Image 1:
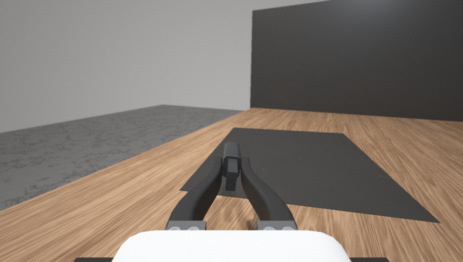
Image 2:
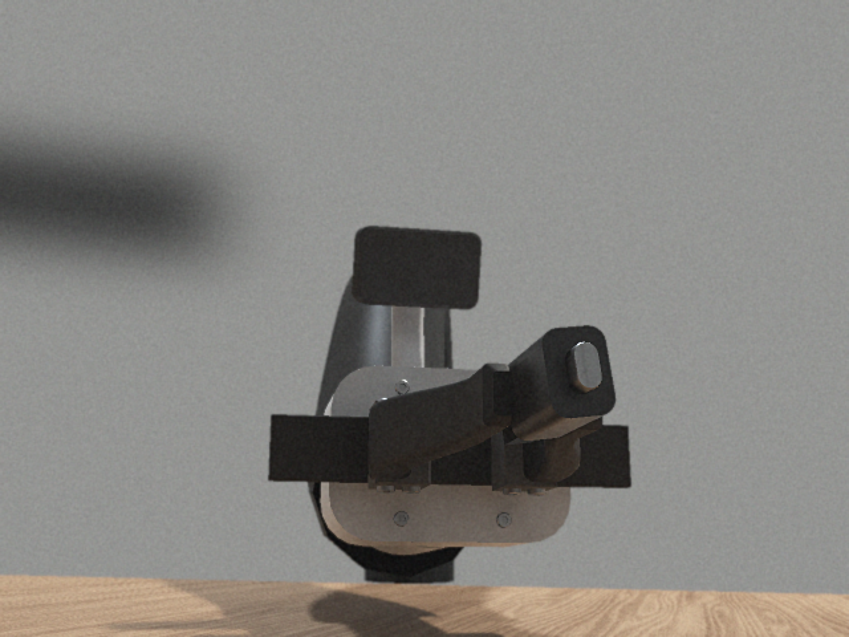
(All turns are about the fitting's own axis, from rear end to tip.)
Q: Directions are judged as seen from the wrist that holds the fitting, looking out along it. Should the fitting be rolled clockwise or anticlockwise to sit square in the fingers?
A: Anticlockwise
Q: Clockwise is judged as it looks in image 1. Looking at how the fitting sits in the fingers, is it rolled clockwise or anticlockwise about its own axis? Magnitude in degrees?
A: 7° clockwise
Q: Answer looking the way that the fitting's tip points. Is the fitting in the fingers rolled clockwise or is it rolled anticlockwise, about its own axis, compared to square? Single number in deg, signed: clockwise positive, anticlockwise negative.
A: 7
